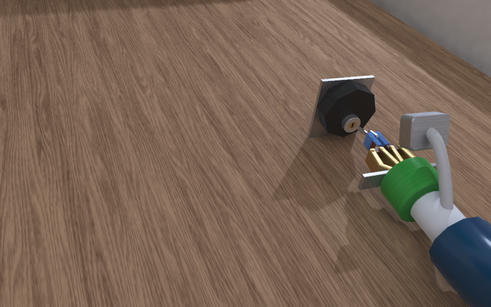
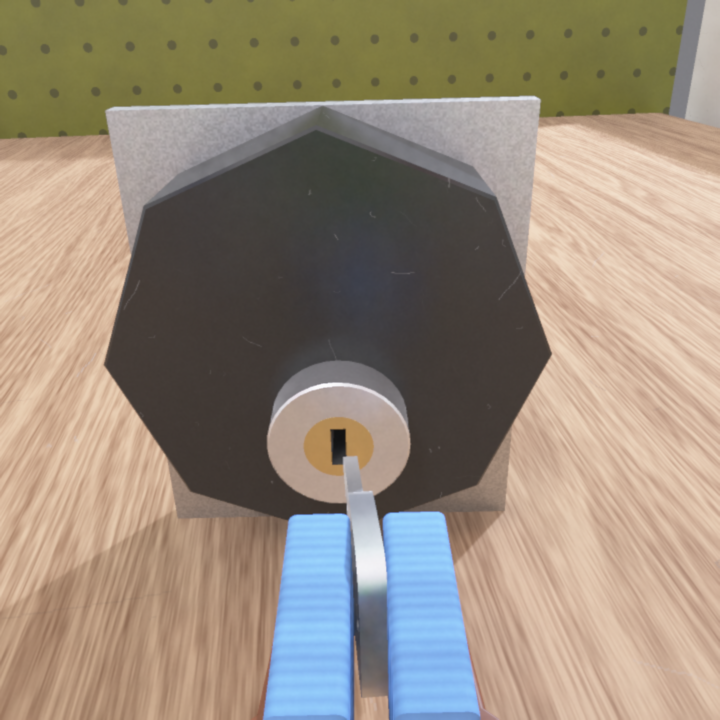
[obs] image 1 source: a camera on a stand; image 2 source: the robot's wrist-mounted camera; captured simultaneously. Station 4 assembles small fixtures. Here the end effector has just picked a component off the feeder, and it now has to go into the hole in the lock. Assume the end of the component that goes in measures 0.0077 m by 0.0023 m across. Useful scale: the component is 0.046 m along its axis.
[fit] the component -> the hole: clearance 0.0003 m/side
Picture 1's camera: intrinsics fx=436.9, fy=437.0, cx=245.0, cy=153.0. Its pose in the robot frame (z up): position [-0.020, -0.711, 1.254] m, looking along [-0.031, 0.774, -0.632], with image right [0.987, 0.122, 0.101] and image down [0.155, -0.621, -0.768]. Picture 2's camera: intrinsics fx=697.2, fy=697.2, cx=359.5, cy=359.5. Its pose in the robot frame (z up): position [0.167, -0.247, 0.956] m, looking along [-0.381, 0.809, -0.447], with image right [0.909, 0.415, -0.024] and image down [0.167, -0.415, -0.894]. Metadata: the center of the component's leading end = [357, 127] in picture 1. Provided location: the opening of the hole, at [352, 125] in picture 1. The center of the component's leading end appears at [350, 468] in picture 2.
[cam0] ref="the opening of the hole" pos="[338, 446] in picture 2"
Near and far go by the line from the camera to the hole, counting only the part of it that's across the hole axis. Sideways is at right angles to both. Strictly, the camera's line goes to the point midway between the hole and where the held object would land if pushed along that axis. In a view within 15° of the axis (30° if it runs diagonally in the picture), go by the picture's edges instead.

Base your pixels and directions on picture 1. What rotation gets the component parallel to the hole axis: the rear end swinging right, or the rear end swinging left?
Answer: left
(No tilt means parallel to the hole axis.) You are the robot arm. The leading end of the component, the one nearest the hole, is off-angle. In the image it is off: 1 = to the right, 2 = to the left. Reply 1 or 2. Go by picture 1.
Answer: 2
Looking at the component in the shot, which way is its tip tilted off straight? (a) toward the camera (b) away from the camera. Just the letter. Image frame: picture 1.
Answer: b
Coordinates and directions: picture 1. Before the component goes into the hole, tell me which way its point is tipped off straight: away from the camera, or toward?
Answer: Away
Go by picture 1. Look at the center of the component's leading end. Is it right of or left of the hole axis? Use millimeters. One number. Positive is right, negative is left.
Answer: 3.3
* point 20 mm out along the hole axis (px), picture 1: [358, 133]
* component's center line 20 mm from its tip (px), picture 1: [365, 133]
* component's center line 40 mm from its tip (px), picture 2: [369, 610]
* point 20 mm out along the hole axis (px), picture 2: [336, 513]
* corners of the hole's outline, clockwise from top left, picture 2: [330, 428], [345, 428], [347, 464], [331, 464]
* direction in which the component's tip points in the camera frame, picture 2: [-0.08, -0.30, 0.95]
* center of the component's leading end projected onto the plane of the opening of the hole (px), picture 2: [350, 436]
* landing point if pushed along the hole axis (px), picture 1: [354, 123]
